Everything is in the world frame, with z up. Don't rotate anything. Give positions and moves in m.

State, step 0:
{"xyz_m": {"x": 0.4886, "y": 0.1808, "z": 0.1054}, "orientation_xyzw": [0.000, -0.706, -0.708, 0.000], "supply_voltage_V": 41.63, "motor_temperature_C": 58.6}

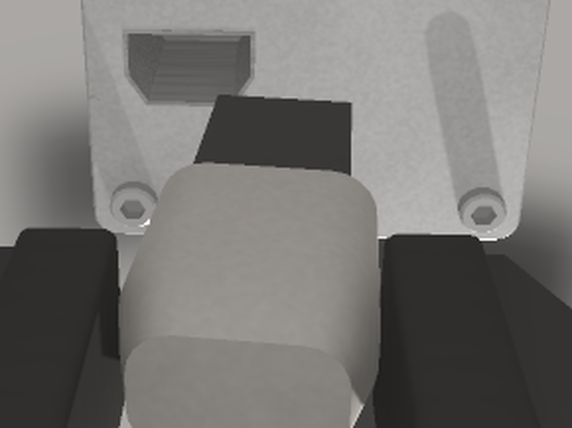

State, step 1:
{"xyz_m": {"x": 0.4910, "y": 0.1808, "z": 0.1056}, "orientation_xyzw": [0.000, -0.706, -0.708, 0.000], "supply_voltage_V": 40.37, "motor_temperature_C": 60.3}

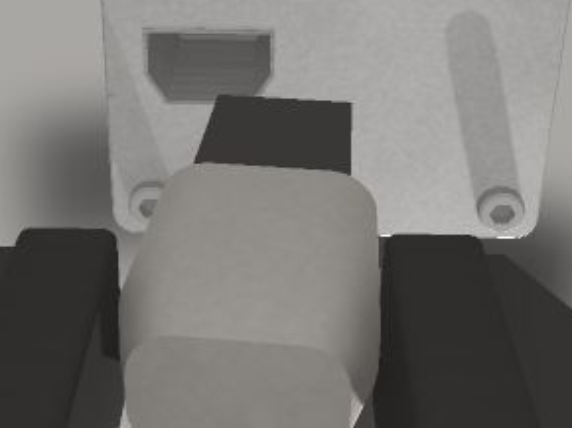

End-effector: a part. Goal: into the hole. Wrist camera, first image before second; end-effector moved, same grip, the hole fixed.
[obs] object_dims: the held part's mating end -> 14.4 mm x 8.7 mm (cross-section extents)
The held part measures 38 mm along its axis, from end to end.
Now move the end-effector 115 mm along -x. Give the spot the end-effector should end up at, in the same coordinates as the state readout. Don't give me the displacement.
{"x": 0.3760, "y": 0.1808, "z": 0.1056}
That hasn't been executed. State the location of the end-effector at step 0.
{"x": 0.4886, "y": 0.1808, "z": 0.1054}
